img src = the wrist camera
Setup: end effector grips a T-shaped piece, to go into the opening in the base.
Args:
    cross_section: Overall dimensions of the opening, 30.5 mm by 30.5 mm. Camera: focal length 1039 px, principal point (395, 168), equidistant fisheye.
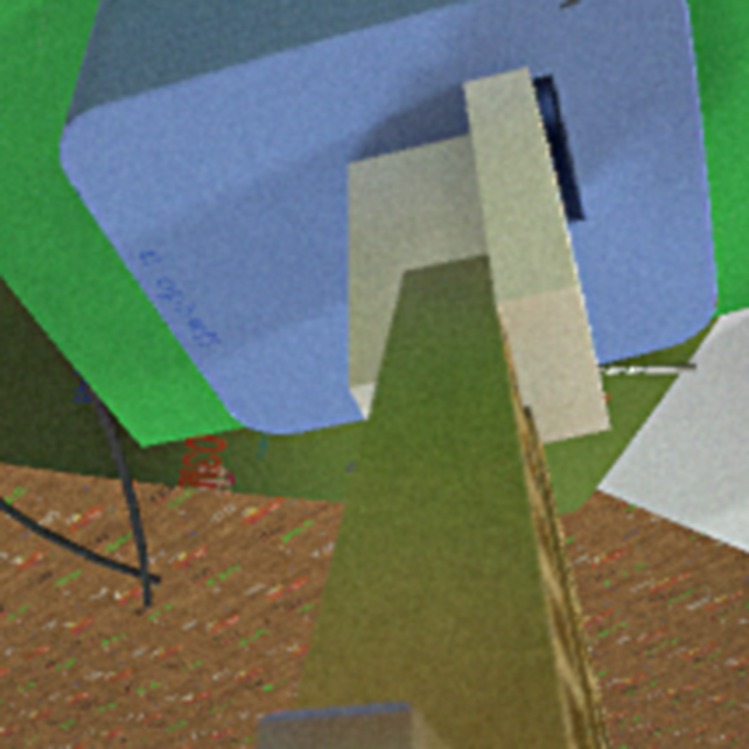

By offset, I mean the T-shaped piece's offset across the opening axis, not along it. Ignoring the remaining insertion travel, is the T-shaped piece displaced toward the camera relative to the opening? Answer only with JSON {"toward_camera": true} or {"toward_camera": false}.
{"toward_camera": true}
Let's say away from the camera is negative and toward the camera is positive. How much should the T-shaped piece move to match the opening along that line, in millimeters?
-4 mm
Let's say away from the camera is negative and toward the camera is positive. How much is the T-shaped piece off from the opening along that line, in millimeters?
+4 mm
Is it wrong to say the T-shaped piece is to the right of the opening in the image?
Yes
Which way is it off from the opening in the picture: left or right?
Left
